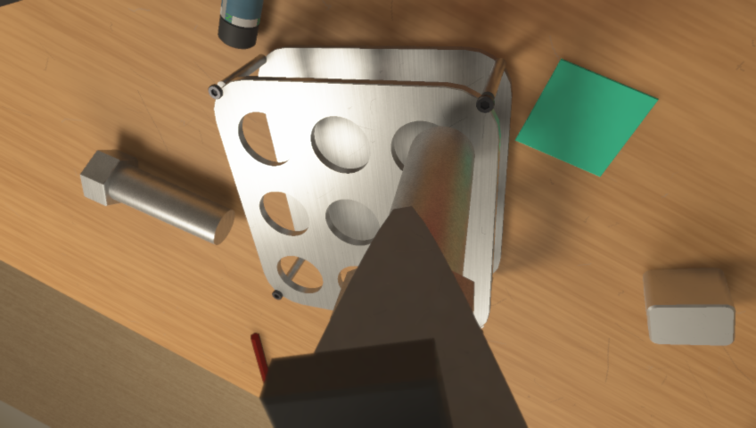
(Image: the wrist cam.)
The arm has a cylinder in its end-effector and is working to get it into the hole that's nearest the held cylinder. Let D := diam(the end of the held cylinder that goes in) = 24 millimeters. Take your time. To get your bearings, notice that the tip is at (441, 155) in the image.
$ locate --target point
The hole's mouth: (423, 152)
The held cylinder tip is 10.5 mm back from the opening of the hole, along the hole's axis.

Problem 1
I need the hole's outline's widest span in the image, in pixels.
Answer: 69 px
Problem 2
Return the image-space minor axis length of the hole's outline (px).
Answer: 58 px
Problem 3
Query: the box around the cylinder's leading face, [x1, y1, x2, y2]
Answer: [409, 126, 474, 183]
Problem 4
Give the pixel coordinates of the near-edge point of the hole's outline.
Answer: (436, 124)
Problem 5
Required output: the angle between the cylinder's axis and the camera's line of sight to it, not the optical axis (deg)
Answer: 30.6°
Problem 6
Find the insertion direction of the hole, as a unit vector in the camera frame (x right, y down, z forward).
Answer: [0.32, -0.58, 0.75]
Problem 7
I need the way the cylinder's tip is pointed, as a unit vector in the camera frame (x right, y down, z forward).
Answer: [0.21, -0.60, 0.78]
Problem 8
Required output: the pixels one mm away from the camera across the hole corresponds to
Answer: 2.2
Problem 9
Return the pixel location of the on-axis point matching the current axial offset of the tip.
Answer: (416, 165)
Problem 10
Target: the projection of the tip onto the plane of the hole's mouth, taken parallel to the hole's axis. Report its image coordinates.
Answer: (447, 142)
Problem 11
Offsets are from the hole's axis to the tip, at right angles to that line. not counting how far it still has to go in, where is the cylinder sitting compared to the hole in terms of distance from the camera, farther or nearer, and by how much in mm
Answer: nearer, 8.7 mm
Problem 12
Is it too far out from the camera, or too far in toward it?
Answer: Too far in toward the camera, 8.7 mm.
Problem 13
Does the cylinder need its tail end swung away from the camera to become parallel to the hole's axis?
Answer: yes
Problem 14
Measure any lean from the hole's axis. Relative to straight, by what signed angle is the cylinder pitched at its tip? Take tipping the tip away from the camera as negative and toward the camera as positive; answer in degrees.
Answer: -2.4°
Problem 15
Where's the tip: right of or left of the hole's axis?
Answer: right
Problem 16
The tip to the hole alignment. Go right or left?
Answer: left
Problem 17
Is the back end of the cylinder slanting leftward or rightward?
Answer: It slants rightward.
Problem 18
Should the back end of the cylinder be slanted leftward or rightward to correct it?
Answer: It should be slanted leftward.
